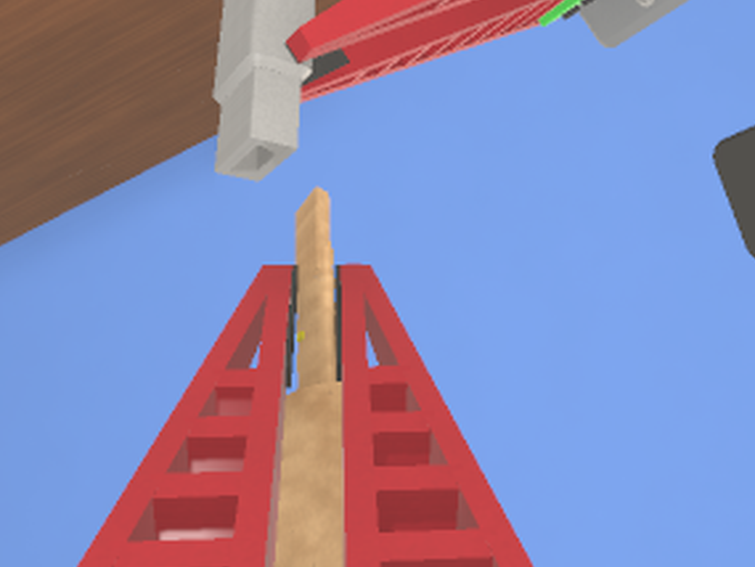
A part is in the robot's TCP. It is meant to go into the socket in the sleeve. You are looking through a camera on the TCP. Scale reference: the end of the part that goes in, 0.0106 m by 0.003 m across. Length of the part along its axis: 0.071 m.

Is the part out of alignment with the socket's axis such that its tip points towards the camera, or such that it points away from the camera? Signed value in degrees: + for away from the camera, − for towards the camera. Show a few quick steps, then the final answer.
If it were straight, the part would be seen about 69° from end-on
It's seen about 62° from end-on
Its rear end leans 69 - 62 = 7° towards the camera, so its tip points away from the camera
Final answer: 7
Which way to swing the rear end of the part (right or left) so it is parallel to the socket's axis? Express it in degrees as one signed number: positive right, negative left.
-3
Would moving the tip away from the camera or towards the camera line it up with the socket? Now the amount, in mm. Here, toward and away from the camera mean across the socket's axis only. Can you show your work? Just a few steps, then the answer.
Tip at (313, 201), socket at (254, 160)
Gap along the axis ≈ 2.3 mm
Pushed straight in, it lands at (314, 188)
Its miss has a component of 24.3 px away from the camera
Scale that way ≈ 2.37 px/mm
Offset = 24.3 / 2.37 = 10.3 mm
Final answer: towards, 10.3 mm
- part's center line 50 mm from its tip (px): (319, 531)
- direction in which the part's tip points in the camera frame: [-0.08, -0.83, 0.55]
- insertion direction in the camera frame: [0.00, -0.89, 0.46]
